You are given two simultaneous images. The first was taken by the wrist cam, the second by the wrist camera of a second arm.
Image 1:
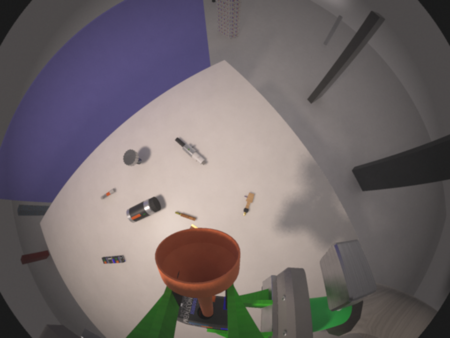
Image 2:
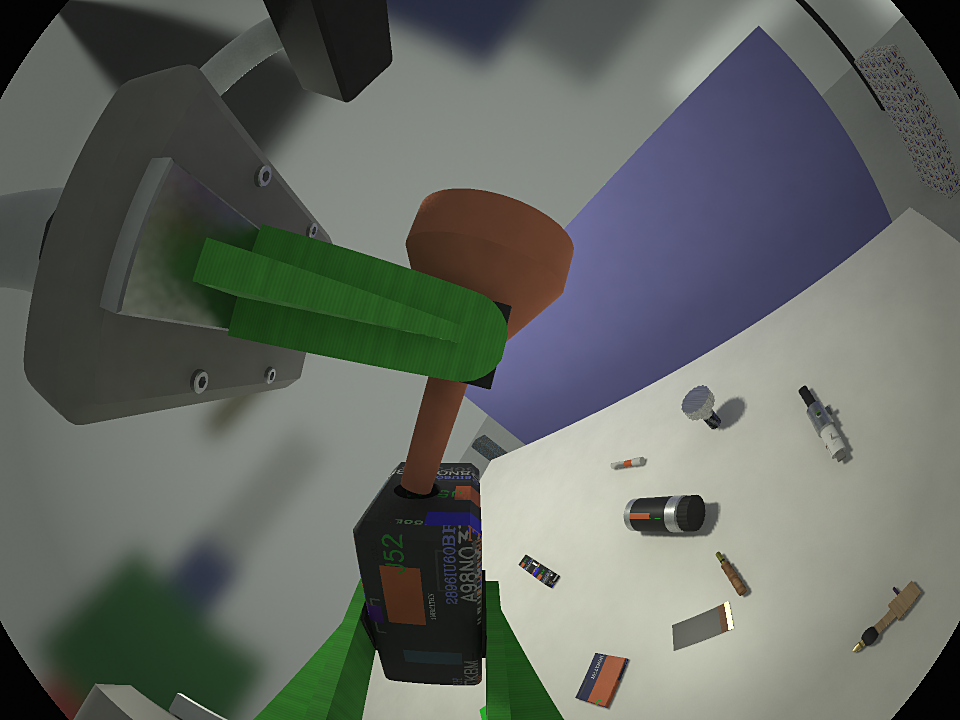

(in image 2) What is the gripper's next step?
Tilt the grasped funnel's back end 18° left, pivoting on its tip. Move the grasped funnel 0.2 cm away from the camera. Then slide it straight in.
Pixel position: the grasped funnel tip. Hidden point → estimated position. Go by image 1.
(207, 312)
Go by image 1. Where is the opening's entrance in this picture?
(205, 312)
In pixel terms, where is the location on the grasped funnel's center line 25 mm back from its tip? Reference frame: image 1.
(204, 295)
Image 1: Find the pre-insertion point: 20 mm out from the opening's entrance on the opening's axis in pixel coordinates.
(202, 307)
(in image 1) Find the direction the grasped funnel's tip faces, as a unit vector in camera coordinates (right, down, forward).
[0.01, 0.98, 0.22]
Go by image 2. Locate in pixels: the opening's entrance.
(417, 489)
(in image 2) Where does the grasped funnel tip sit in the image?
(415, 487)
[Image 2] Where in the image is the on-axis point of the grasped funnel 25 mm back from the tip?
(446, 386)
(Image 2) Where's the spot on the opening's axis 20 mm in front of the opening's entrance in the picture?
(414, 409)
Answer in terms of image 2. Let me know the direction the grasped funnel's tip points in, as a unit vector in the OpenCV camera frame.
[-0.30, 0.95, -0.04]
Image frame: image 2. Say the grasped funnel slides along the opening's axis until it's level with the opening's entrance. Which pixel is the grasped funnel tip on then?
(416, 492)
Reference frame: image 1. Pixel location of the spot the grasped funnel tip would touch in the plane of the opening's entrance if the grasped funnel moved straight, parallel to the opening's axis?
(208, 312)
